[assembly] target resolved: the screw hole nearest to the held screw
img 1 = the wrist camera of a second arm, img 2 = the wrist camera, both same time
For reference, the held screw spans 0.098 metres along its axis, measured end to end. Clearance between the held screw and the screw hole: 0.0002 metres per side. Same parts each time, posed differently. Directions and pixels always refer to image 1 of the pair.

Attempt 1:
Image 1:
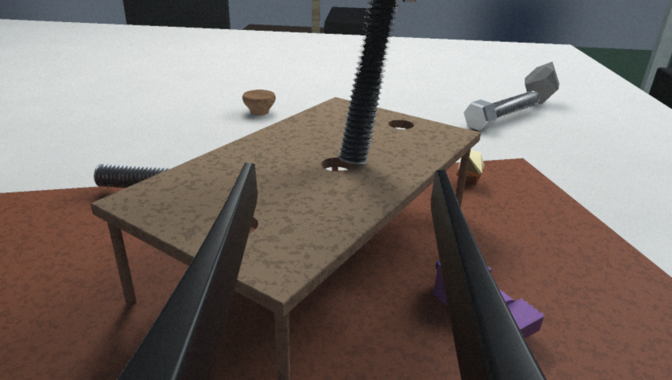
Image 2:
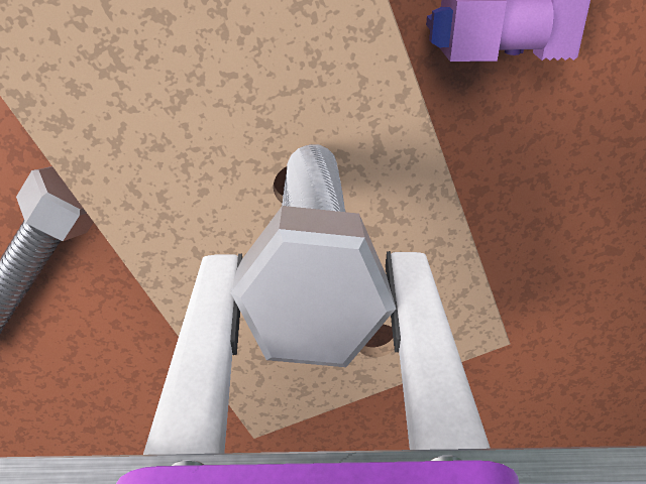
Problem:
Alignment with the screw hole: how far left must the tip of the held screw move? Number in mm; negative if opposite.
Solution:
8.1
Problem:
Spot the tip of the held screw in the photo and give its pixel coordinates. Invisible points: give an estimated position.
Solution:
[352, 160]
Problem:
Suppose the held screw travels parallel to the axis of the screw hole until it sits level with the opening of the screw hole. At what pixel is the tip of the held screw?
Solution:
[352, 164]

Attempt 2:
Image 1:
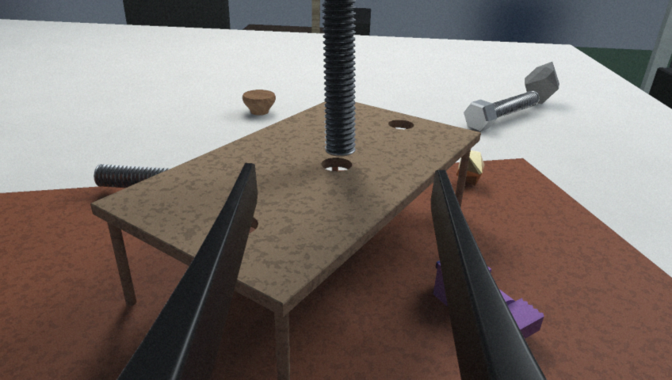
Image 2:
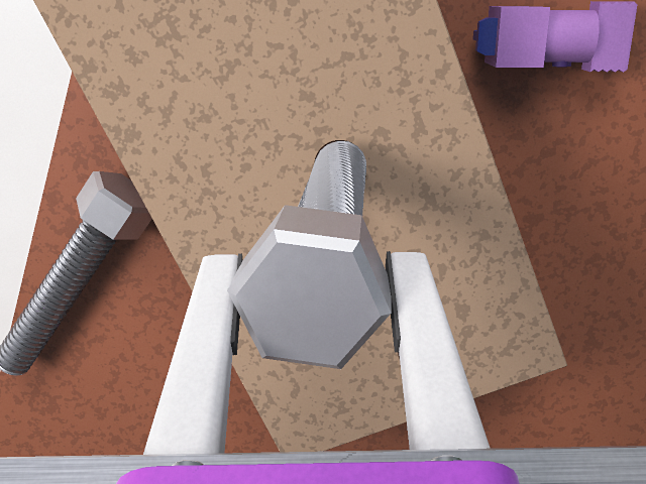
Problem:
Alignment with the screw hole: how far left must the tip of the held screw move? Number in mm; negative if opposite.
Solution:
1.7
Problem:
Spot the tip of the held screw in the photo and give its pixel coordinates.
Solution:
[340, 151]
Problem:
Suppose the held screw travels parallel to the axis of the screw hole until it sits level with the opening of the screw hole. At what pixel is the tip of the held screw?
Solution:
[339, 163]
